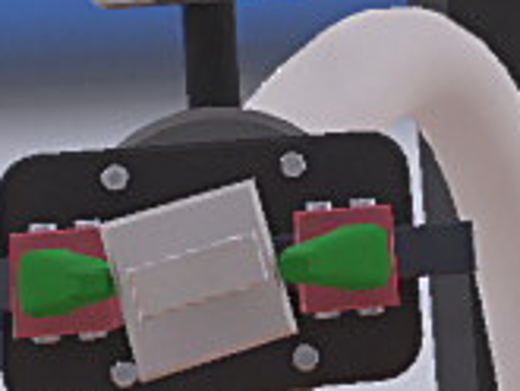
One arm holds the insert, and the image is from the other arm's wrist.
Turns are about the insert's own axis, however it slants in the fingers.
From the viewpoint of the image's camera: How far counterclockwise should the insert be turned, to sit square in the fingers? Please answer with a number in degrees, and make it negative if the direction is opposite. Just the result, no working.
-13
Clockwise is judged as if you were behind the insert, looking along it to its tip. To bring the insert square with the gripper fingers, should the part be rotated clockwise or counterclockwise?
counterclockwise
